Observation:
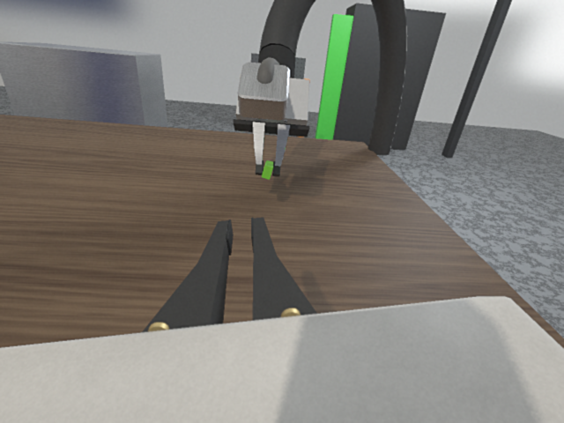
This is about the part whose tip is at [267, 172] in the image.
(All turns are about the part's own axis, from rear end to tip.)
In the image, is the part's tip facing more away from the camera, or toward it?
Toward
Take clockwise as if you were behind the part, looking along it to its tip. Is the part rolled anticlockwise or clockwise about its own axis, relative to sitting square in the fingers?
Anticlockwise
